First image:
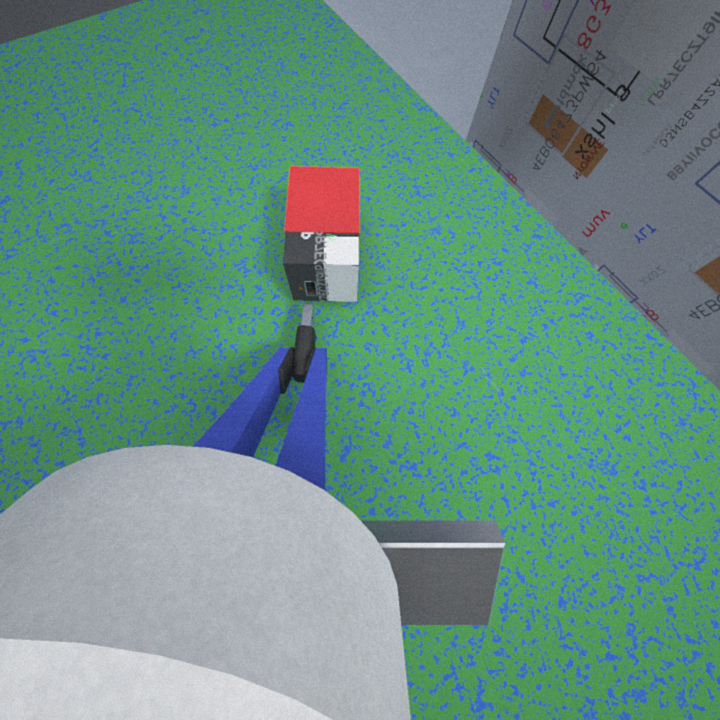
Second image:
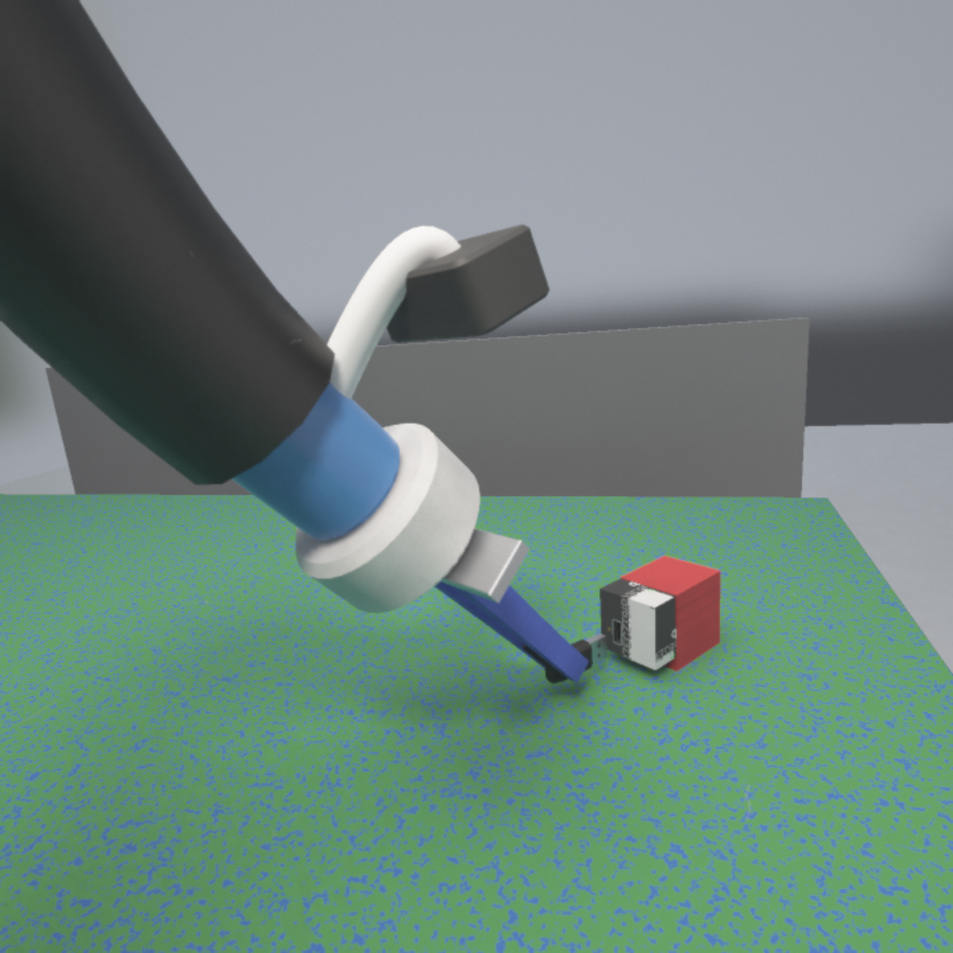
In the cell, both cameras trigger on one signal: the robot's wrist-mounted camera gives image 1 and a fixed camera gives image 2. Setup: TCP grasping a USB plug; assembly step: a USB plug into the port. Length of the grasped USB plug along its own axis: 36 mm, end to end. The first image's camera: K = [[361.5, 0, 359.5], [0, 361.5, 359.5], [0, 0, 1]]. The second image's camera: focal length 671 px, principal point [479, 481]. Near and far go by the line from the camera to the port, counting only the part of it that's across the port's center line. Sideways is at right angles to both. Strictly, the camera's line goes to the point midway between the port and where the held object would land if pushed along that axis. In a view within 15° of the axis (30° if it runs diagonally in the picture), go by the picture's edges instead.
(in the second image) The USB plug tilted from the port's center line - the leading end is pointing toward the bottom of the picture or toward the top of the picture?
down

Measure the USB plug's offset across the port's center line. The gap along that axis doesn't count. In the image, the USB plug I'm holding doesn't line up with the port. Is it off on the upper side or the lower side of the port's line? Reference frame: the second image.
lower

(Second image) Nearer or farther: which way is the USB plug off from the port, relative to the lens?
Farther

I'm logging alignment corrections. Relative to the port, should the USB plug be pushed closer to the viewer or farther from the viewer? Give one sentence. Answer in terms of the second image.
It should be pushed closer to the viewer.

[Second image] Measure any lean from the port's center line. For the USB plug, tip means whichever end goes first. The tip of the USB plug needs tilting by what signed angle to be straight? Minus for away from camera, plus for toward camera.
-2°

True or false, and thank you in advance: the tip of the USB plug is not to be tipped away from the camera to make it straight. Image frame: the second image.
False

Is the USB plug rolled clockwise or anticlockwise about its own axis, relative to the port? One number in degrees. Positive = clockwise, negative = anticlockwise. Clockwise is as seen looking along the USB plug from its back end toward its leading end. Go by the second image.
-2
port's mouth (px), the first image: [311, 288]
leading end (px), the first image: [309, 310]
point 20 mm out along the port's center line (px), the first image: [309, 324]
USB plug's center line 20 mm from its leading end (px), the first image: [305, 346]
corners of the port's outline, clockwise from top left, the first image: [305, 281], [314, 282], [316, 294], [307, 294]
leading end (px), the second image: [603, 645]
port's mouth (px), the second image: [617, 632]
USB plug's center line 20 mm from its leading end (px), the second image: [574, 658]
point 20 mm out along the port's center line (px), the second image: [591, 646]
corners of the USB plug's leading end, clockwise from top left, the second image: [599, 633], [606, 635], [607, 657], [600, 654]
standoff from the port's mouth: 10 mm
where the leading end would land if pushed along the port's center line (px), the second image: [616, 638]
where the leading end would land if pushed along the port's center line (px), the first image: [310, 292]
